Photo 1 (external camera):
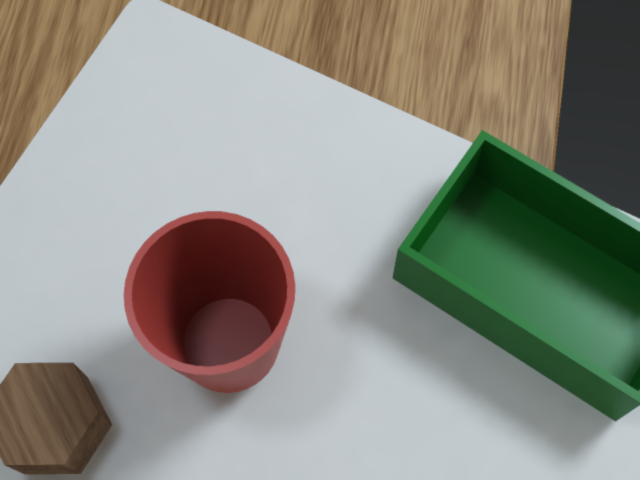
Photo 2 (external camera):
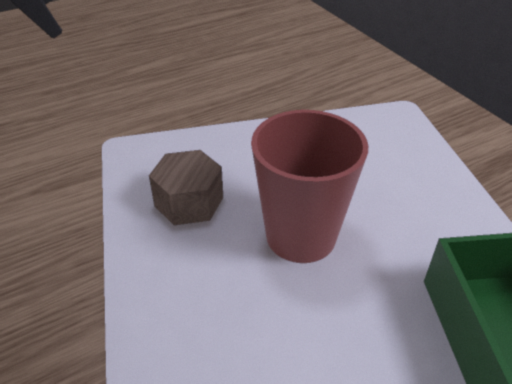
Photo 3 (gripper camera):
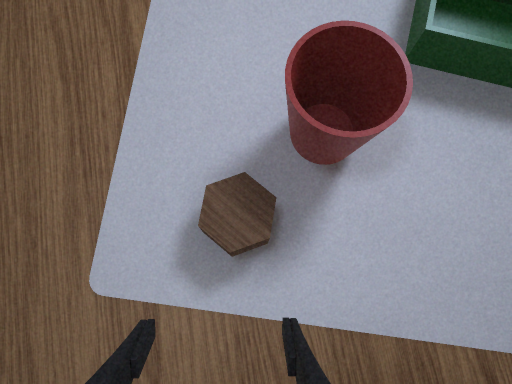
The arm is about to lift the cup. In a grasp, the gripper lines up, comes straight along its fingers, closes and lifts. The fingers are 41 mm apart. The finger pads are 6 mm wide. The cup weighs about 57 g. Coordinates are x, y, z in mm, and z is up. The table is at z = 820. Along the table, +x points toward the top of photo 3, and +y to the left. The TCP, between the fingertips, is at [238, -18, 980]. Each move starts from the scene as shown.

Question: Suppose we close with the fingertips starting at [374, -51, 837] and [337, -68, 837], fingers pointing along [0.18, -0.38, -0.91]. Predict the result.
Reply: It slips out as the fingers close.

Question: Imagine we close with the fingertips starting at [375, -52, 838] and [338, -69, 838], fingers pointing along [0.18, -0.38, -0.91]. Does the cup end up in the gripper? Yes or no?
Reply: No

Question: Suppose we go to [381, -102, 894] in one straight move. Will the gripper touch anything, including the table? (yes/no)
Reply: yes

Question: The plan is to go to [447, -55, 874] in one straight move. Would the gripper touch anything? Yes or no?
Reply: Yes

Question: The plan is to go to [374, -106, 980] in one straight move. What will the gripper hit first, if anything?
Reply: Nothing

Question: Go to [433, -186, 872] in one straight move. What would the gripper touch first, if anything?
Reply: The cup
